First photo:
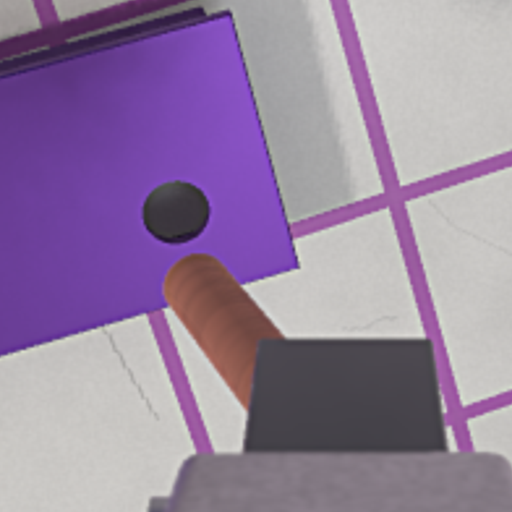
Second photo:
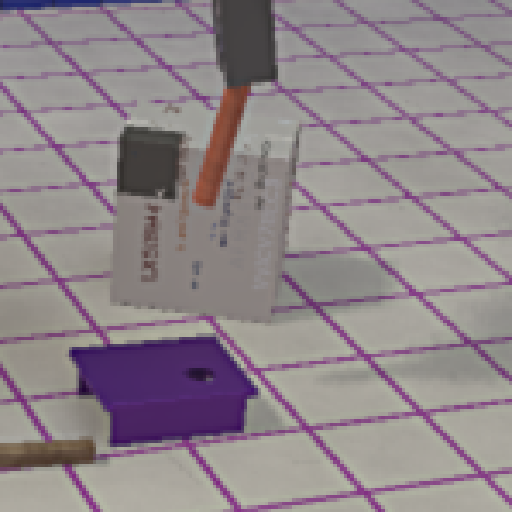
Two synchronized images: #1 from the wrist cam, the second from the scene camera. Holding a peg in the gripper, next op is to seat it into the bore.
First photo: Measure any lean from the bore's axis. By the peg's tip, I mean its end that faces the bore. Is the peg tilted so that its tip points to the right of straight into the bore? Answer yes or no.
no
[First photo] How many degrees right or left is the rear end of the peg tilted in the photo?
11° right.
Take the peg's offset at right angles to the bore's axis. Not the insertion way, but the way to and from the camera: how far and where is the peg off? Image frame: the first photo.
12.3 mm too close to the camera
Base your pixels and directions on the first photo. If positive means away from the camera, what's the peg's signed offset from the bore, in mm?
-12.3 mm
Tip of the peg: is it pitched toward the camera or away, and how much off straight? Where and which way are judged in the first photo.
Toward, 3°
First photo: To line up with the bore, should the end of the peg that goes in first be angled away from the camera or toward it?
away
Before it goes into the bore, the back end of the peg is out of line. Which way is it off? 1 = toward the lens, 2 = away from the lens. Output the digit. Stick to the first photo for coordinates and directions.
2
